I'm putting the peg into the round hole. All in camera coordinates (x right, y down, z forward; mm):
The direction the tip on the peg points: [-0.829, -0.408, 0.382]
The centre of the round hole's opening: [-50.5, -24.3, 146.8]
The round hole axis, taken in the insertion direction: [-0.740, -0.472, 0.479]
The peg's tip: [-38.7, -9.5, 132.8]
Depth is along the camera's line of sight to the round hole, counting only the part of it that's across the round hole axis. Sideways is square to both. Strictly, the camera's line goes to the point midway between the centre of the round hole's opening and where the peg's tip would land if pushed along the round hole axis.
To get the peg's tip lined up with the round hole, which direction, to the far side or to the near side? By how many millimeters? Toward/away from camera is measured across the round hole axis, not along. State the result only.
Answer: far side, 3.1 mm

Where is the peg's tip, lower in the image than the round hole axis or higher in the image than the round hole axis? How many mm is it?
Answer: lower, 6.4 mm

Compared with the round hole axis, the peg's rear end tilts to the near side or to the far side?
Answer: far side

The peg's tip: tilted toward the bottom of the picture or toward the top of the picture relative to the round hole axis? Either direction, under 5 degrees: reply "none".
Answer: down
